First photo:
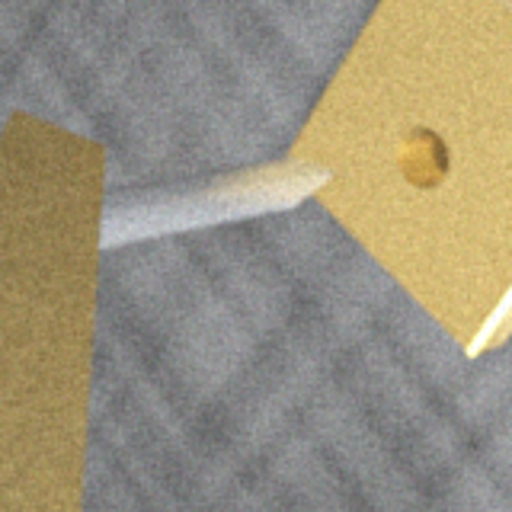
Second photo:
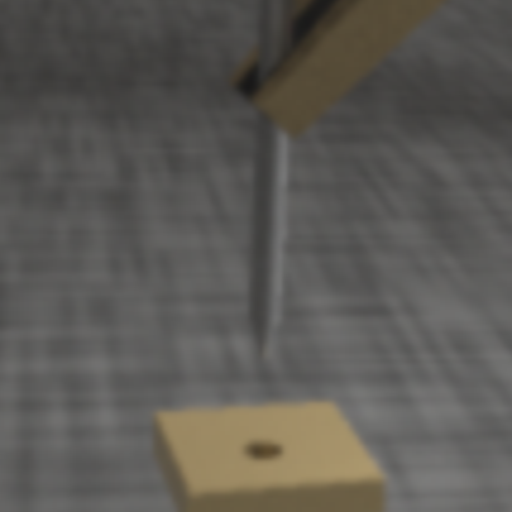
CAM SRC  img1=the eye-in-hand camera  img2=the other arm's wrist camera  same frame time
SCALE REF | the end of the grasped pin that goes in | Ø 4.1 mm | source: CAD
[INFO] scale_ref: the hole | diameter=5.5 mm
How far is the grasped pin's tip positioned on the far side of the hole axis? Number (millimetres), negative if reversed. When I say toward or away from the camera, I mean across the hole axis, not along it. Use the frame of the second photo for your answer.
-0.1
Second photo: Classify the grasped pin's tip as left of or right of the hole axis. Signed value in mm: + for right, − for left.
-0.5
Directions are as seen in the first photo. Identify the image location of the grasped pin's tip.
[331, 172]
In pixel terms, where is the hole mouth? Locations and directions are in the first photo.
[422, 157]
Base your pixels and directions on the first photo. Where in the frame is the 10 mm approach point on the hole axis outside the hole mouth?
[357, 171]
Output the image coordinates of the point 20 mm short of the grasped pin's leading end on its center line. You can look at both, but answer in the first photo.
[167, 204]
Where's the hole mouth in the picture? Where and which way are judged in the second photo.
[262, 450]
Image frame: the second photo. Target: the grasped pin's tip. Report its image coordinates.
[262, 358]
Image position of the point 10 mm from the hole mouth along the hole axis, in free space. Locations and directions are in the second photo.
[265, 380]
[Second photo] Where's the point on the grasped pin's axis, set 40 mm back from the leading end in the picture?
[274, 55]
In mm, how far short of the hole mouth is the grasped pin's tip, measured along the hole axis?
13.1 mm
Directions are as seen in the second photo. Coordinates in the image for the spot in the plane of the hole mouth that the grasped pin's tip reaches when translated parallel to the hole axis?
[258, 450]
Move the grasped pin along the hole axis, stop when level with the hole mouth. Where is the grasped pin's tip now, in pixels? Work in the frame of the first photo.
[418, 154]
